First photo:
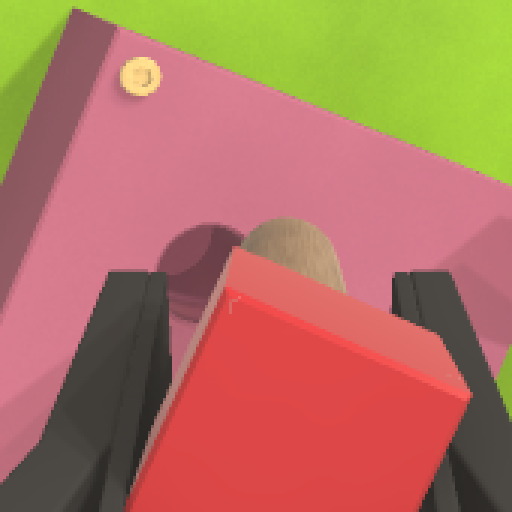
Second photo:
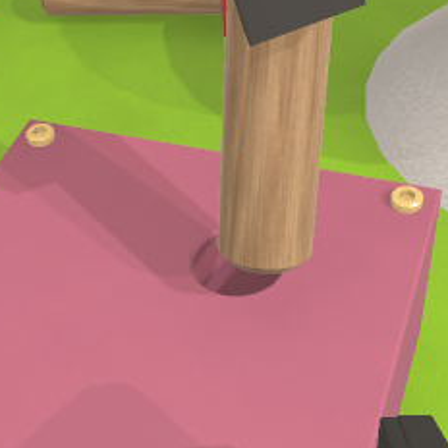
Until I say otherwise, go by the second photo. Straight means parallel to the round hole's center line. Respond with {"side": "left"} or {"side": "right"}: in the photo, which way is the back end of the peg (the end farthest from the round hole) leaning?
{"side": "right"}
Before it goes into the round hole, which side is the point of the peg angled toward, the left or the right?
It's angled toward the left.
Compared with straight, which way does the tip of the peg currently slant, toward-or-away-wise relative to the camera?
Toward the camera
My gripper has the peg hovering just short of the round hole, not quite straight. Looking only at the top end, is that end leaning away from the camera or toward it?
Away from the camera.
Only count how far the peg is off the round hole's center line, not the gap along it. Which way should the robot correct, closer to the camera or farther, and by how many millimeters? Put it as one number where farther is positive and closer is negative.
+9.1 mm
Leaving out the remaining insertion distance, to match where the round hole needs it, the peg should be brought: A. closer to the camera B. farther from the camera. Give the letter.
B
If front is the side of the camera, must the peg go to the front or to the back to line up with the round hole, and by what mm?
To the back, 9.1 mm.
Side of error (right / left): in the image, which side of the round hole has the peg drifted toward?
Right
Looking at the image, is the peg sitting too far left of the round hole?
No
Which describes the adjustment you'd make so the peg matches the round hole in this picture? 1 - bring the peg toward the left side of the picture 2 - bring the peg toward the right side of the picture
1
